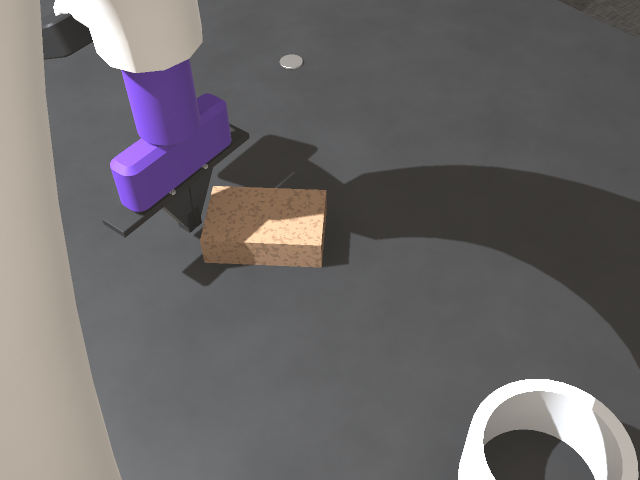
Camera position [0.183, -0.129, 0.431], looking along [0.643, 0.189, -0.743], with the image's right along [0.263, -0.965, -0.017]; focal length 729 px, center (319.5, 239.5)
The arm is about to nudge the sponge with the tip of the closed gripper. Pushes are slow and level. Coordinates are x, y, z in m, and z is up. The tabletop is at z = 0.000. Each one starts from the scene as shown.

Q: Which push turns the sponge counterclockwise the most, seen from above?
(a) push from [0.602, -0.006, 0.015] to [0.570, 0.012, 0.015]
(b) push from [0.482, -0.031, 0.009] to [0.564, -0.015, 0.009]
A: (b)

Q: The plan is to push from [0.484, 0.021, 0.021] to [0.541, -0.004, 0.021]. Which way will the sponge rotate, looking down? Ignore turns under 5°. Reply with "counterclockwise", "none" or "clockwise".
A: counterclockwise

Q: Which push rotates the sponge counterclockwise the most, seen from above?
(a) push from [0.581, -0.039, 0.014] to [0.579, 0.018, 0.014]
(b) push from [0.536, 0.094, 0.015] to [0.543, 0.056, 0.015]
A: (a)

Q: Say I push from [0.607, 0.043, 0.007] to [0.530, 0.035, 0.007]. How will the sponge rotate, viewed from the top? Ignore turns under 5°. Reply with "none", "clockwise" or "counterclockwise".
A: counterclockwise

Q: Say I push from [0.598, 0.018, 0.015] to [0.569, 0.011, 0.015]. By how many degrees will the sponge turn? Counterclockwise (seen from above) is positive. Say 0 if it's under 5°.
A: -17

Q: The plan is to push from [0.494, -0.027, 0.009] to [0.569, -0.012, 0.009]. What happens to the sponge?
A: It slides, and turns counterclockwise by about 45° (seen from above).

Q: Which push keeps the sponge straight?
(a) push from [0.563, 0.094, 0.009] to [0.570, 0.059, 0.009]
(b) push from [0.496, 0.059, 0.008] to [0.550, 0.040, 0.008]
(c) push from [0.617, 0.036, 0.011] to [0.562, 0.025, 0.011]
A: (c)
